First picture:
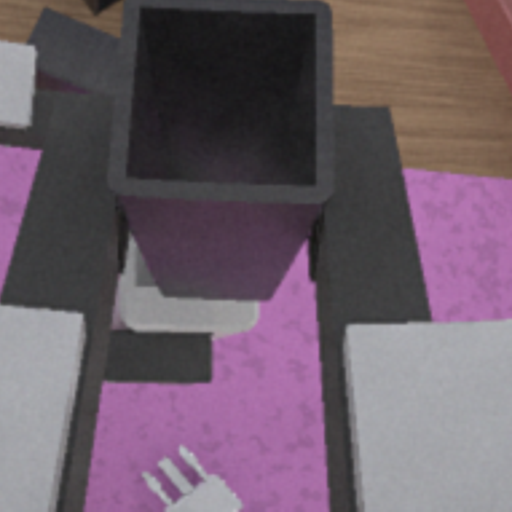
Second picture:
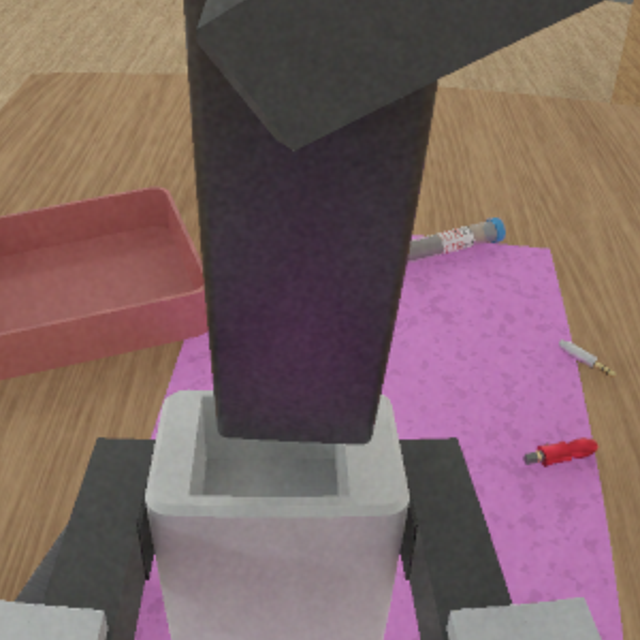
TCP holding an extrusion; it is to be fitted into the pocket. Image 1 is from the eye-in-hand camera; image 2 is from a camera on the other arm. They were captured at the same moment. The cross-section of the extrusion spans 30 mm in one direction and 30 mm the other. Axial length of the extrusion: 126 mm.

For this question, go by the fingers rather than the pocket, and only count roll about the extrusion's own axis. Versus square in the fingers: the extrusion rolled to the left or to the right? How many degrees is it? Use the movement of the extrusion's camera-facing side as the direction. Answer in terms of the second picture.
0 deg

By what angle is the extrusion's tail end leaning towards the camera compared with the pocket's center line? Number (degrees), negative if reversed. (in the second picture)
16

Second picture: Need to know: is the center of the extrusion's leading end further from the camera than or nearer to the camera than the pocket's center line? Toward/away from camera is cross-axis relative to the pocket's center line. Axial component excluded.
Further

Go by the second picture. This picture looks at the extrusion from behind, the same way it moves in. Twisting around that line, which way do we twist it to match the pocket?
Counterclockwise.

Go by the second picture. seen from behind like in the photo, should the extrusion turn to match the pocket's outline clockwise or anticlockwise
anticlockwise

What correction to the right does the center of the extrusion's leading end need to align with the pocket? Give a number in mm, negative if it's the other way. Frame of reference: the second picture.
-5.6
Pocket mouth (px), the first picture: (191, 233)
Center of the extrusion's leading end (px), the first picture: (218, 245)
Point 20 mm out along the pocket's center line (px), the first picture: (211, 220)
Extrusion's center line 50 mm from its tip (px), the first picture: (219, 207)
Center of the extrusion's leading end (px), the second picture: (297, 379)
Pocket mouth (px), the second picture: (269, 442)
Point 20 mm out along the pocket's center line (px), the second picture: (269, 367)
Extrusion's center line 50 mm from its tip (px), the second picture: (307, 184)
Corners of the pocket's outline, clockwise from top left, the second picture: (201, 395), (339, 396), (350, 496), (188, 495)
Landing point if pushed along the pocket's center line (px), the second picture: (296, 432)
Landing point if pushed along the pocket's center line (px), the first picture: (203, 253)
